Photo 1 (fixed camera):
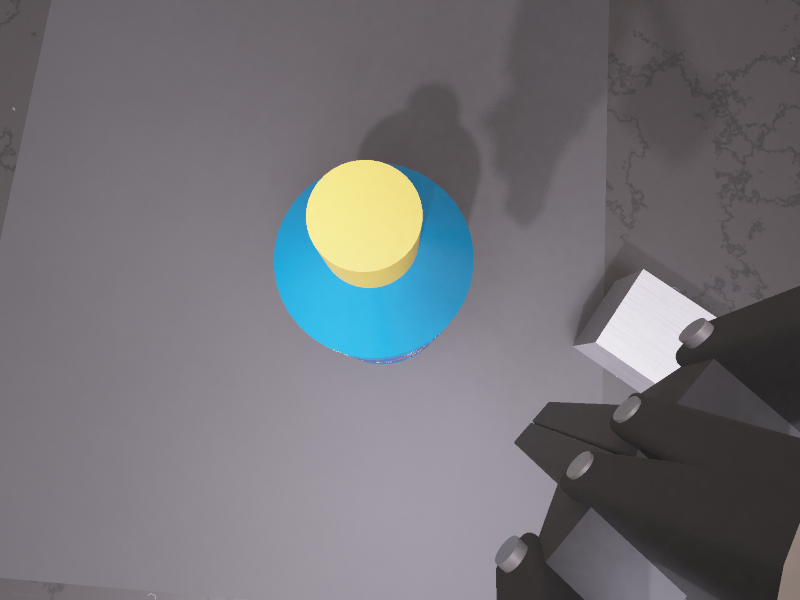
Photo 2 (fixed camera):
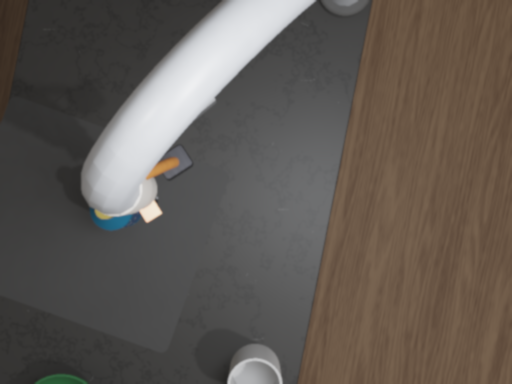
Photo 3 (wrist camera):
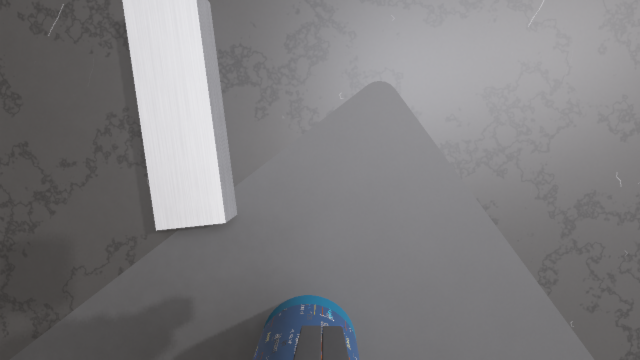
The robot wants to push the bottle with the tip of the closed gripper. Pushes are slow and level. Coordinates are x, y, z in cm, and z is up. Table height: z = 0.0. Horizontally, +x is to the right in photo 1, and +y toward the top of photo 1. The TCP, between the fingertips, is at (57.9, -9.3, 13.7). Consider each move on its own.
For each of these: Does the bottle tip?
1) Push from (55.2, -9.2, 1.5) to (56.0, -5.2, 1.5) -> No.
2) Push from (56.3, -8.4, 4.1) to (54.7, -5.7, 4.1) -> No.
